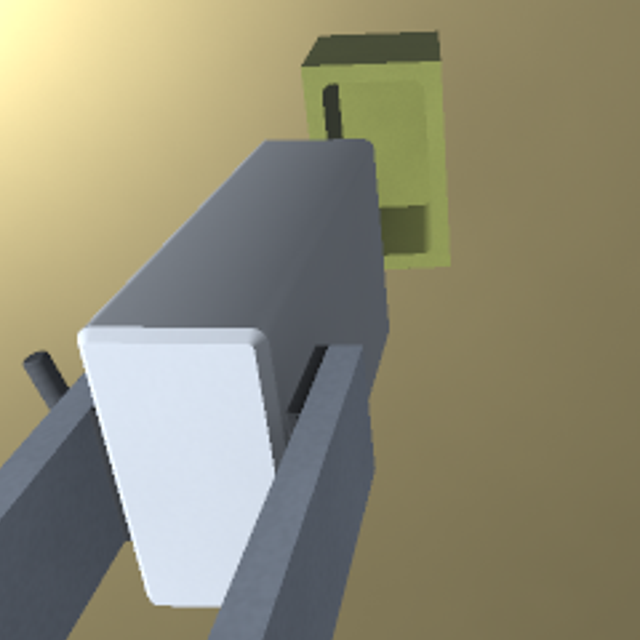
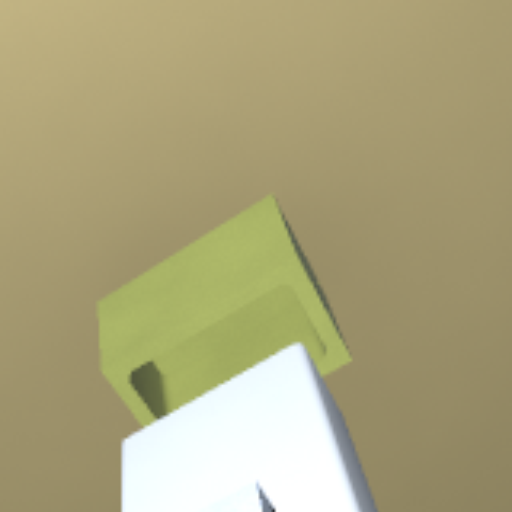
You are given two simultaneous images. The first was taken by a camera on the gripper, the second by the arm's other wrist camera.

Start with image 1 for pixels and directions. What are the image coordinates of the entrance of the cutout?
(380, 172)

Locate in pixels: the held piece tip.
(328, 240)

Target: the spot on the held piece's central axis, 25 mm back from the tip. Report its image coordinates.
(291, 311)

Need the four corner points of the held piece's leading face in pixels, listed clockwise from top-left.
(267, 144), (368, 143), (384, 328), (293, 327)

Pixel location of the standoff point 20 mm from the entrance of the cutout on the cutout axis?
(375, 208)

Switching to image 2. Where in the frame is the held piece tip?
(231, 430)

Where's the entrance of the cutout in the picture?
(227, 365)

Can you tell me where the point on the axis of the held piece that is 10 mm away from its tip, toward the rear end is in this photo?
(236, 456)

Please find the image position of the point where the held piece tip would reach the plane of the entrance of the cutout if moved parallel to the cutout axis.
(211, 340)

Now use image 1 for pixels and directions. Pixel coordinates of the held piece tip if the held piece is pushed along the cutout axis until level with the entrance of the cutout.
(345, 173)

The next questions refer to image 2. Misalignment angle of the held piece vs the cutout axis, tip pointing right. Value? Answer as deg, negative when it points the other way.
1.3

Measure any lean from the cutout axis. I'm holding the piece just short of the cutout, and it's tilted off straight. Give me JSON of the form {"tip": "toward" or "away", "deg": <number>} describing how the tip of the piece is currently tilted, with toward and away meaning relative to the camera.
{"tip": "away", "deg": 6.4}

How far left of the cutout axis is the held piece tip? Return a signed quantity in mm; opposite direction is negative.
2.0

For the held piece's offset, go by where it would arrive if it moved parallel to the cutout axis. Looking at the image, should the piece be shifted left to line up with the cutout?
No

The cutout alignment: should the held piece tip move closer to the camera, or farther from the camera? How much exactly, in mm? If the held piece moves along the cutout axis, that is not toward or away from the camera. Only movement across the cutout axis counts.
7.1 mm farther

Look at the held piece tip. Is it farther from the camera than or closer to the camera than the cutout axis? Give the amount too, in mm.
7.1 mm closer
